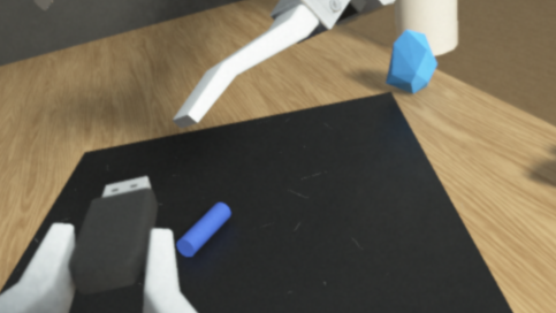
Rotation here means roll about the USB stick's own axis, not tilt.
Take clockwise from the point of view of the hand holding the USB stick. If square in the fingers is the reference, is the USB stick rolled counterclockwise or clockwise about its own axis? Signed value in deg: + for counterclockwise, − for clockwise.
17
